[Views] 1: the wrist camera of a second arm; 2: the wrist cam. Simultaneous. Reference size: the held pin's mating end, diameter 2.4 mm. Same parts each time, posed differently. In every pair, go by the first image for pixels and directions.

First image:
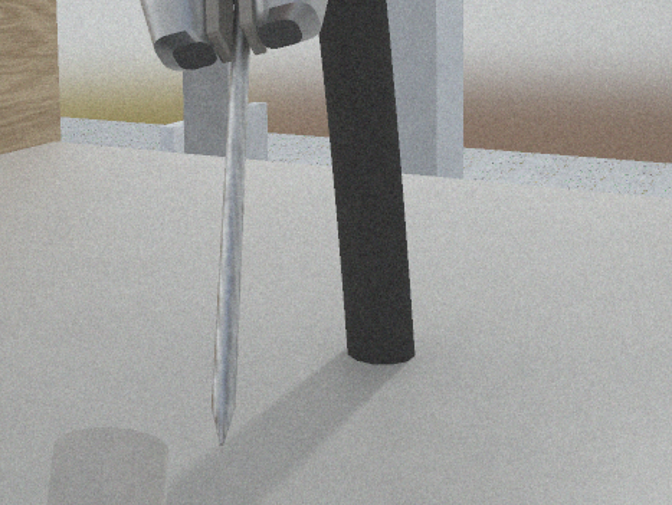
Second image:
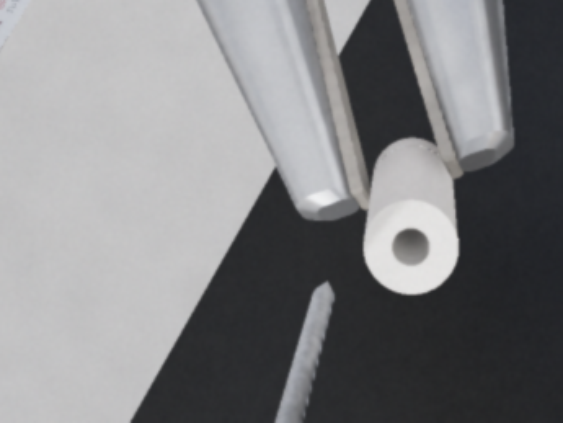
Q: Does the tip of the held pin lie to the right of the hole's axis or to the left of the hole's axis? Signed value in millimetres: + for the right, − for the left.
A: 10.6
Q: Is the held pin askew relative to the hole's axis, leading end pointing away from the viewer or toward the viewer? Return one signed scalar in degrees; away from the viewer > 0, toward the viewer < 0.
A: -1
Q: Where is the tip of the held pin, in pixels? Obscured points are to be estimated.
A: [221, 444]
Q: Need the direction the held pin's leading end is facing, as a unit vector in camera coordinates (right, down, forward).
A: [-0.04, 0.73, -0.68]

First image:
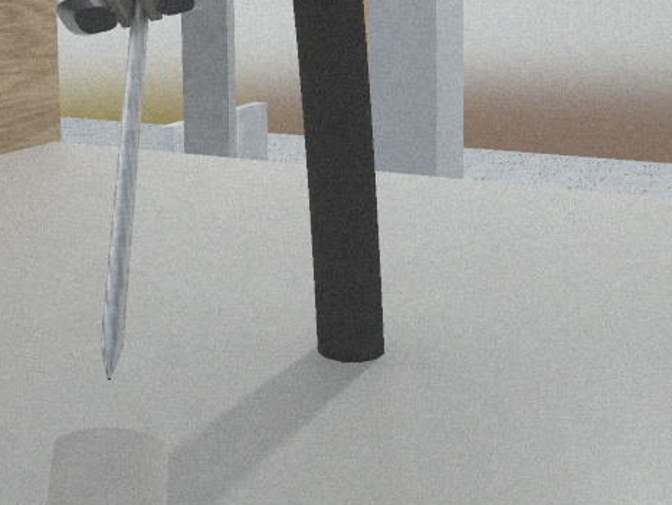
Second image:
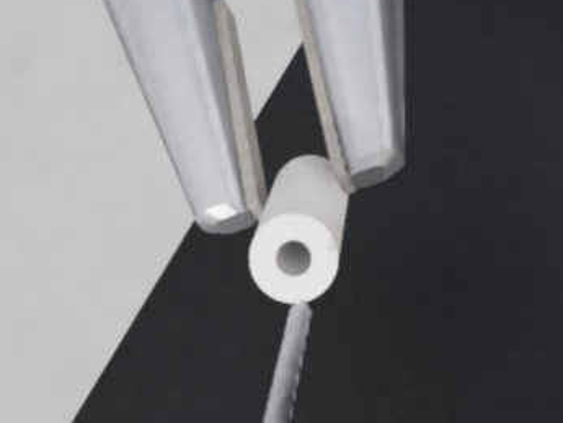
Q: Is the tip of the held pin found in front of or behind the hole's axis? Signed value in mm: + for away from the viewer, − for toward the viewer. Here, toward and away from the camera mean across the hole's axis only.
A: 2.6
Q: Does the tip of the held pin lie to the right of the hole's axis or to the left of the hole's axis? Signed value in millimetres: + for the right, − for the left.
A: -0.8
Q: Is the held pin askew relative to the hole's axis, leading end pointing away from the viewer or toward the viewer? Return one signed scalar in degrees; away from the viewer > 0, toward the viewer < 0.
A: 0
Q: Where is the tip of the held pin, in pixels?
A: [109, 378]
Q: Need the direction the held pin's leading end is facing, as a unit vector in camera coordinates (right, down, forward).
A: [0.00, 0.74, -0.67]

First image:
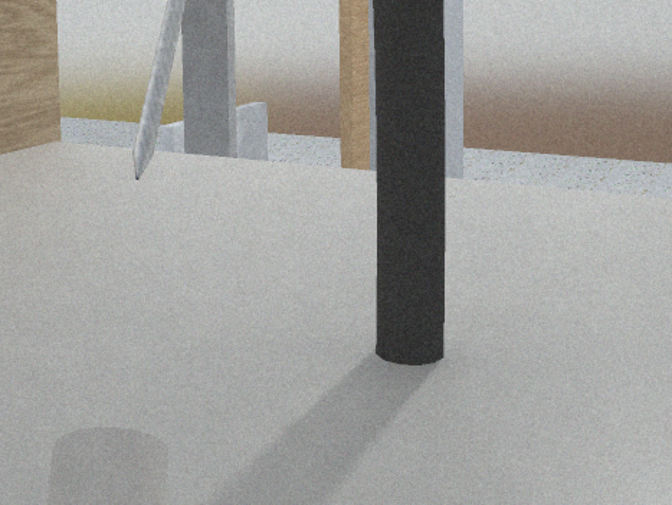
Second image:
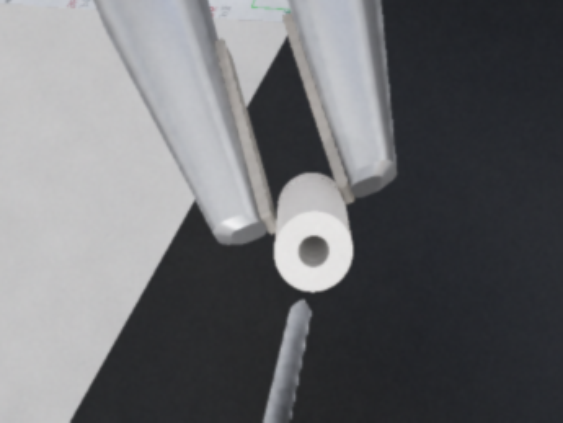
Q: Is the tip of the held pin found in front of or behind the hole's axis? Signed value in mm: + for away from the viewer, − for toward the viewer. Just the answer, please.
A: -2.7
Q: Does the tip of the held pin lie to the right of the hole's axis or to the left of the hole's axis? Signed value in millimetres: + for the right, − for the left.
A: 0.5
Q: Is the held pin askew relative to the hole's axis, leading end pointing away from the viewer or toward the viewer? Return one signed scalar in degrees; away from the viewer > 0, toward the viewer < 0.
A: -2
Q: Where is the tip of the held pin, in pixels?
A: [137, 178]
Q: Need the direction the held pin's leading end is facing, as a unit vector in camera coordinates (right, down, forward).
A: [-0.11, 0.71, -0.70]
